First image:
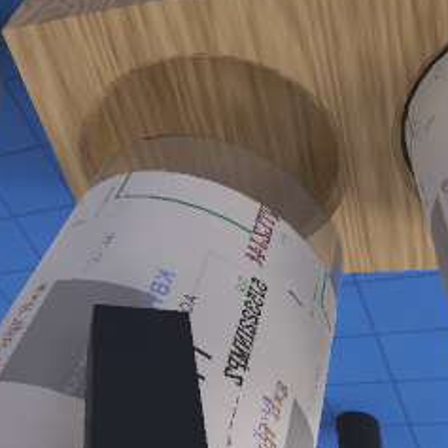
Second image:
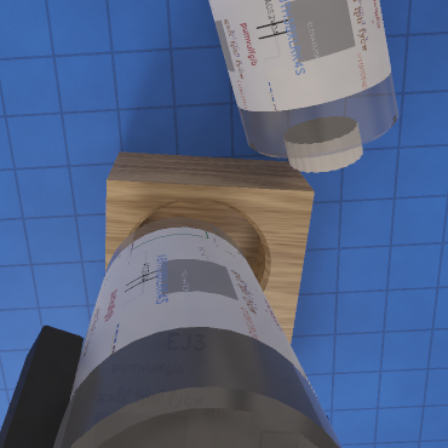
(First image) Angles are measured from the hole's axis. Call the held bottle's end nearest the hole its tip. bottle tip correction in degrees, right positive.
-11
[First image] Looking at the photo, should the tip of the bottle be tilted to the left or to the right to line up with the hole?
To the left.
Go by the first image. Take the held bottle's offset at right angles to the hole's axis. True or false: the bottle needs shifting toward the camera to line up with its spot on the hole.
True
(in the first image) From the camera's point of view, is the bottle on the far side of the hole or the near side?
The far side
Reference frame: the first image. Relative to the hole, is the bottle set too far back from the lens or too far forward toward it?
Too far back from the lens, 7.0 mm.
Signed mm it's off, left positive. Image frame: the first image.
-2.5 mm
